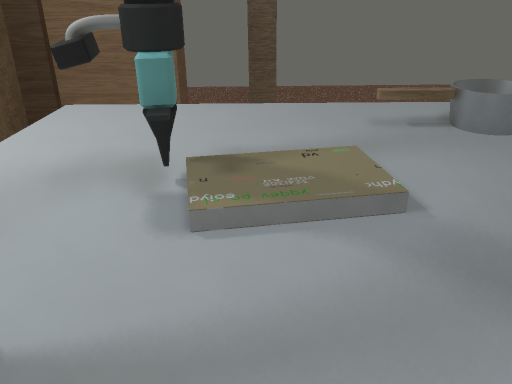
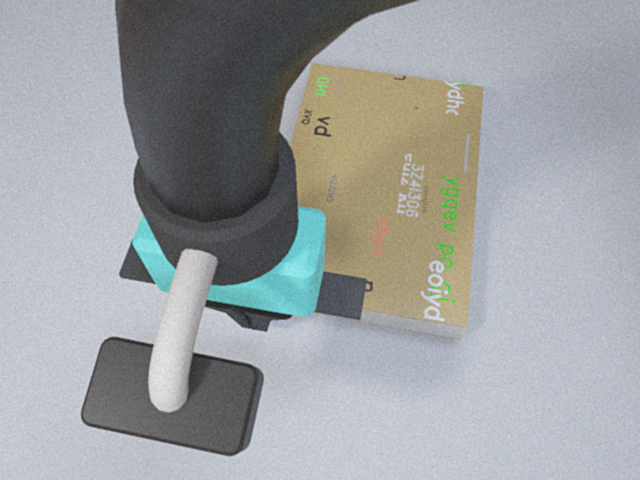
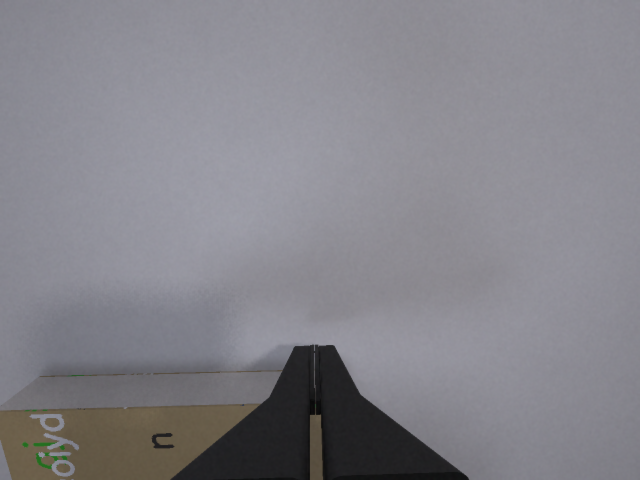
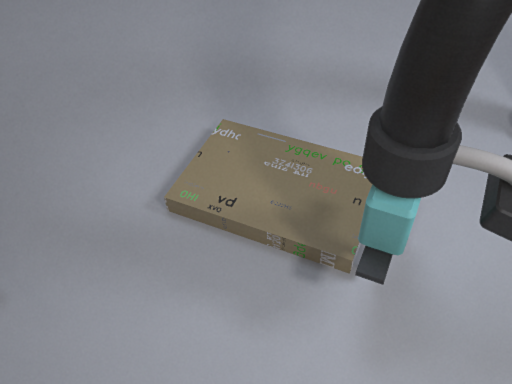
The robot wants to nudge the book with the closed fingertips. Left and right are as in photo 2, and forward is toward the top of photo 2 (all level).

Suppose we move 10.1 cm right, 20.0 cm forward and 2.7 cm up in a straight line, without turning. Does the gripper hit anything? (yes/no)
yes
